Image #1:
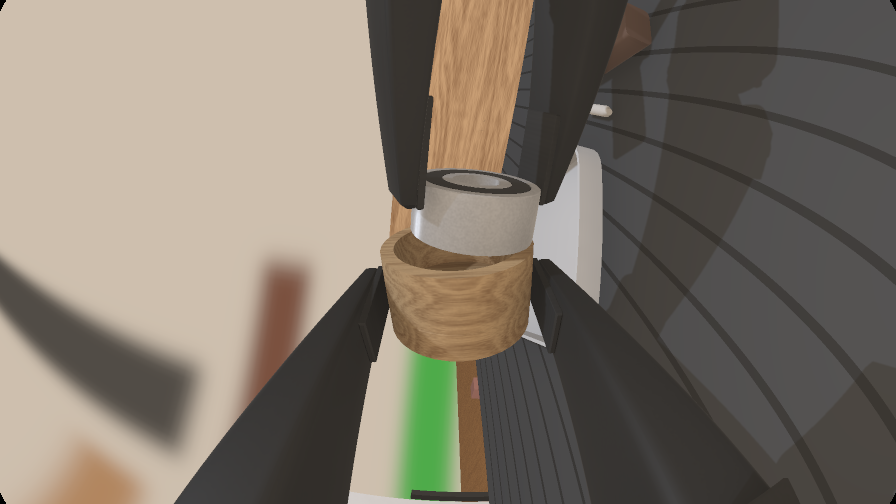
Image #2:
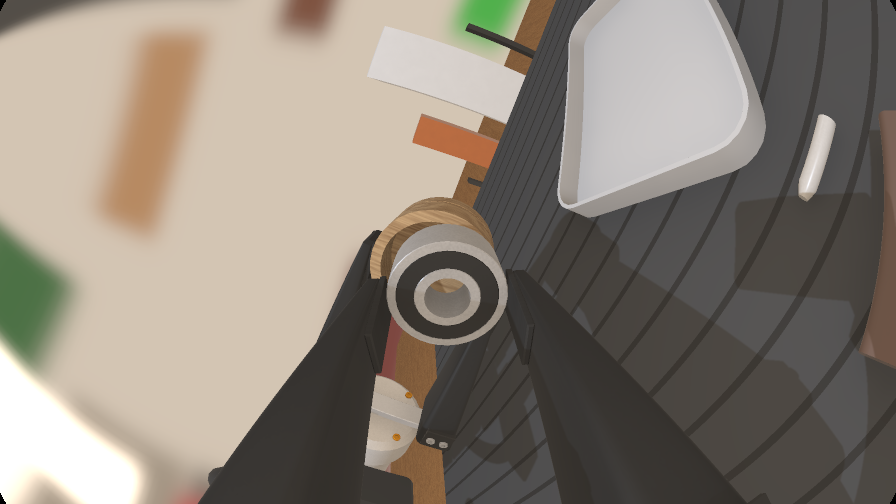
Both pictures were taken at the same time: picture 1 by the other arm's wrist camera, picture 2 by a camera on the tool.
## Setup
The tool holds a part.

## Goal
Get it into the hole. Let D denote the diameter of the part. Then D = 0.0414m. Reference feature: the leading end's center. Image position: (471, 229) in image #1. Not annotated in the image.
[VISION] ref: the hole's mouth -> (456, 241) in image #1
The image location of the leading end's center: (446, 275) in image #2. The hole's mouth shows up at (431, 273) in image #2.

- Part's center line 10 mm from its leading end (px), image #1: (474, 201)
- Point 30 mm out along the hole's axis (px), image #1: (451, 151)
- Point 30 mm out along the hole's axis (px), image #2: (418, 311)
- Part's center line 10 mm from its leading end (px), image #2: (446, 288)
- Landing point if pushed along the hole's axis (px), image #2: (447, 272)
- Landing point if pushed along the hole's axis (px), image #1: (472, 237)

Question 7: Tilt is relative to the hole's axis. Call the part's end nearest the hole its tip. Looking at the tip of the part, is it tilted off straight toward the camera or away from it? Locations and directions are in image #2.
Toward

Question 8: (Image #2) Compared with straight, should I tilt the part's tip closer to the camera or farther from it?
Farther from the camera.

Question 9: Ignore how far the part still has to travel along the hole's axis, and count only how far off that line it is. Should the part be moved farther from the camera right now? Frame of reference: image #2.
Yes

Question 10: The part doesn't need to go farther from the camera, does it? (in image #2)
Yes, it does.

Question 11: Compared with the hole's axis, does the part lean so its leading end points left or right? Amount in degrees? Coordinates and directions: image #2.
8 deg left

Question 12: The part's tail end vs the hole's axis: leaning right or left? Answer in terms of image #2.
Right

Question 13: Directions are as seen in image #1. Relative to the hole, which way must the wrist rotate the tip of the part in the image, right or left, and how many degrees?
Right, 8 degrees

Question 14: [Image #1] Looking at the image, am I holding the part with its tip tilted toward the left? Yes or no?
Yes

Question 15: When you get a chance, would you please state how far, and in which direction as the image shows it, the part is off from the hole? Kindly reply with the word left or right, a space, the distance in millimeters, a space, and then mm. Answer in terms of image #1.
right 5.3 mm

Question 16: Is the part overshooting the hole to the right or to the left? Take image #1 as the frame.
right
